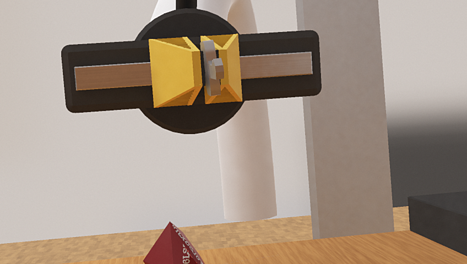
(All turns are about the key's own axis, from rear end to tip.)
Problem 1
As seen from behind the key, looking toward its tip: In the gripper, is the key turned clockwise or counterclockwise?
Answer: Clockwise
